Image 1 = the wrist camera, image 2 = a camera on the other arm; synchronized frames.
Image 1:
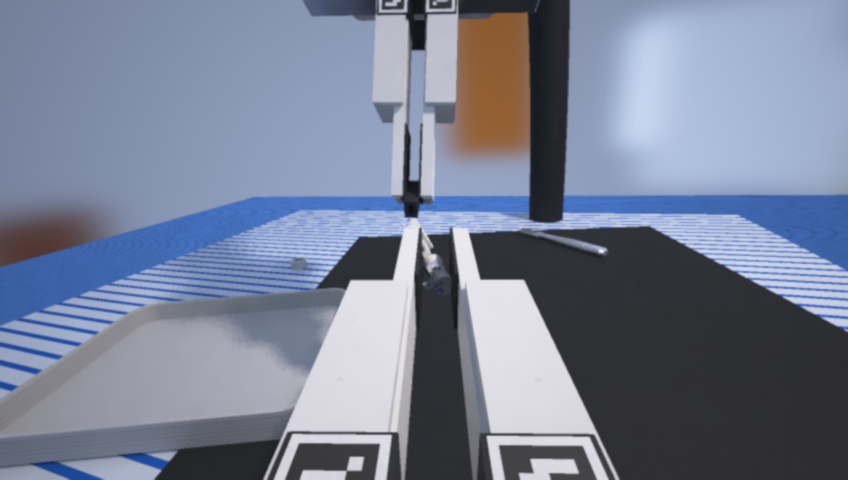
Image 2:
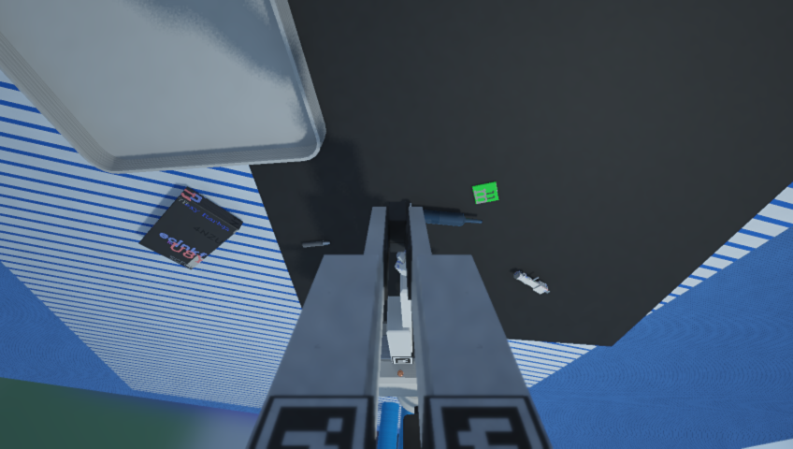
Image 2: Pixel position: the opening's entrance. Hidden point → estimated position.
(397, 243)

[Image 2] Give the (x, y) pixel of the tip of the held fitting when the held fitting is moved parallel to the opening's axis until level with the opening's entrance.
(399, 242)

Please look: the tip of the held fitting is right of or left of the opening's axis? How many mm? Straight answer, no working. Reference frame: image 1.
1 mm right

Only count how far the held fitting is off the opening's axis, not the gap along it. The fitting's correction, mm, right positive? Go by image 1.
-1 mm

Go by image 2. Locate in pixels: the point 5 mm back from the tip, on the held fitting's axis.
(402, 257)

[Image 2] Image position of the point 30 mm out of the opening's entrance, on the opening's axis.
(397, 268)

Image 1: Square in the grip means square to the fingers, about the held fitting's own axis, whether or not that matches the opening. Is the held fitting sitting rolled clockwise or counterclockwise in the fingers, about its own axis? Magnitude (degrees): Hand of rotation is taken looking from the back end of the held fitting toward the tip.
Hard to tell from this view: probably between 9° counterclockwise and 36° counterclockwise. A closer look or another angle would help.

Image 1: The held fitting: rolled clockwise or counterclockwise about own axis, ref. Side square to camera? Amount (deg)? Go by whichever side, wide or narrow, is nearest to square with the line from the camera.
Unclear from this view: somewhere between 22° clockwise and 8° counterclockwise. I'd look again from closer, or from another side.

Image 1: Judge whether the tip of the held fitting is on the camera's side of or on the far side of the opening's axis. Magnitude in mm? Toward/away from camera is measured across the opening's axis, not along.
0 mm

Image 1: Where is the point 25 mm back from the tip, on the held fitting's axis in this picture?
(424, 248)

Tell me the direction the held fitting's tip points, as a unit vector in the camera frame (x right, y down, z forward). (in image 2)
[-0.34, -0.48, -0.81]

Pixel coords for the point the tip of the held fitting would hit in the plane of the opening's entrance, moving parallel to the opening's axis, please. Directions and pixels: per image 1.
(412, 210)

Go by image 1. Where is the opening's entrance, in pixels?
(410, 209)

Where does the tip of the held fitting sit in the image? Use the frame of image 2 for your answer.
(399, 253)

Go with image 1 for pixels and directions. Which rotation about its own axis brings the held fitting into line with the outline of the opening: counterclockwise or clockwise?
Clockwise

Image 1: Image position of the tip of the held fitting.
(410, 222)
